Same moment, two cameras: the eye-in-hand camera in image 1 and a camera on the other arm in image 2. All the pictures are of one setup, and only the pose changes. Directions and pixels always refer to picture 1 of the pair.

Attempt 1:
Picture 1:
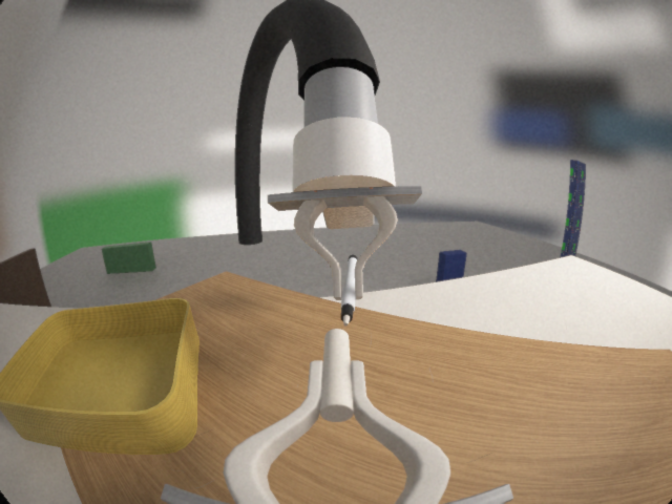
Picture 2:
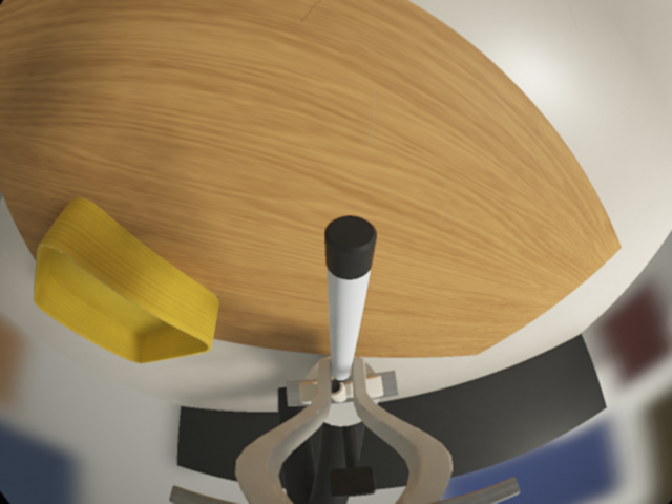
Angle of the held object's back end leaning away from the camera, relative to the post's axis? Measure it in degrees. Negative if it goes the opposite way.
2
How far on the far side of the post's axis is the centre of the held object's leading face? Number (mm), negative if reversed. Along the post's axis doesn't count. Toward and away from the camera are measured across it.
-0.4
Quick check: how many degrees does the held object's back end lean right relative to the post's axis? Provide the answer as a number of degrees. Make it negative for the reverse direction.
5
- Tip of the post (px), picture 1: (345, 324)
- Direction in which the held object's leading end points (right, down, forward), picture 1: [-0.01, -0.32, 0.95]

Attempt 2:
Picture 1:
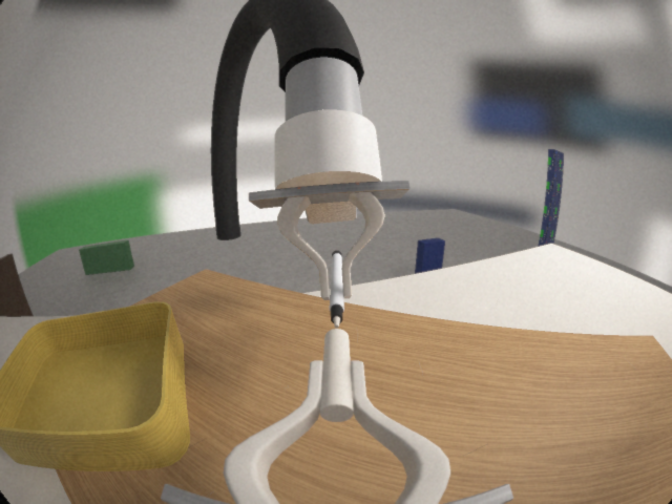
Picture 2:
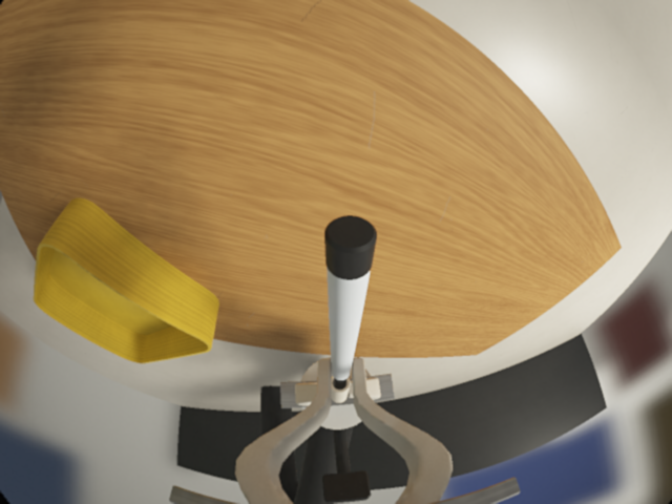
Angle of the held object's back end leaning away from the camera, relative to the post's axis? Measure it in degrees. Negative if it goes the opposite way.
0
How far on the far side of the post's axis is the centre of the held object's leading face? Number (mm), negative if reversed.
0.0
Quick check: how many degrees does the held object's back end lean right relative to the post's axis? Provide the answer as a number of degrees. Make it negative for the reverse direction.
0
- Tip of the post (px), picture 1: (336, 326)
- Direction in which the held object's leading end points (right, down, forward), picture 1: [-0.01, -0.32, 0.95]

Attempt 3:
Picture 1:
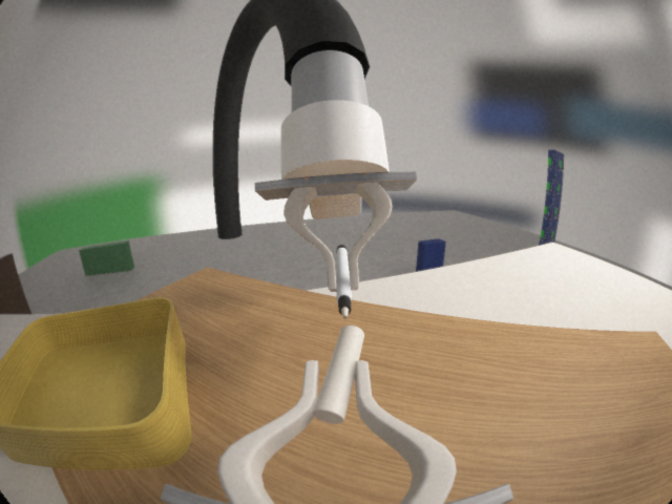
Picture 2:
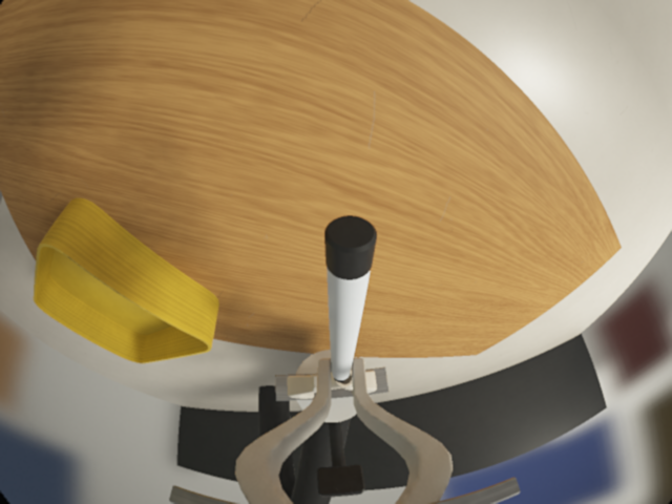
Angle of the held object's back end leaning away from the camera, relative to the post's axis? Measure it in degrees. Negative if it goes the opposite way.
9
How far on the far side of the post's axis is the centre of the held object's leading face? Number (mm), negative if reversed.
3.3
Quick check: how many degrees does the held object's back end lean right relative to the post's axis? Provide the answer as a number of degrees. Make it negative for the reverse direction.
-14
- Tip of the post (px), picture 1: (345, 317)
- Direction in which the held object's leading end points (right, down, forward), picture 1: [0.23, -0.45, 0.86]

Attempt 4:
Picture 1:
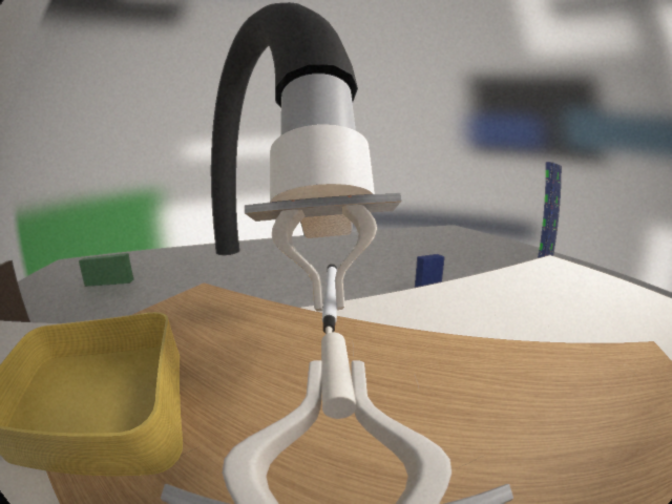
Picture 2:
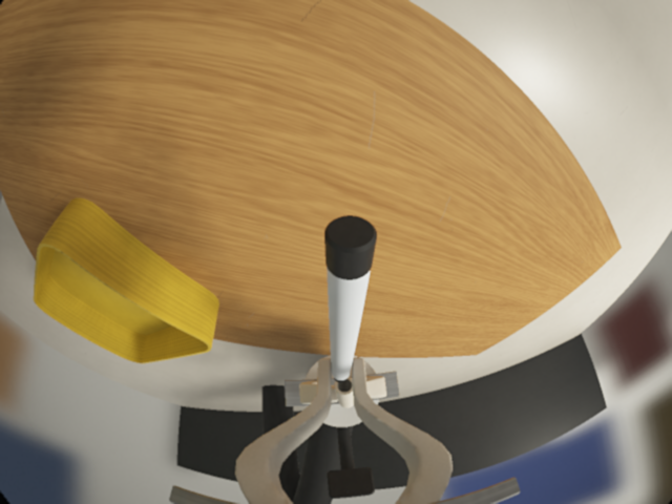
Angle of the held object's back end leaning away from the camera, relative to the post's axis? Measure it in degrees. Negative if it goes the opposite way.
-4
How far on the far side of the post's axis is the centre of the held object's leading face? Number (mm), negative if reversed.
-2.0
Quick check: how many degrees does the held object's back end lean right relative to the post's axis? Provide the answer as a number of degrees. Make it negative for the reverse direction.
3
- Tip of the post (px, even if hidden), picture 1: (328, 336)
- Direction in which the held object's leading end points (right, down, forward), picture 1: [-0.07, -0.19, 0.98]
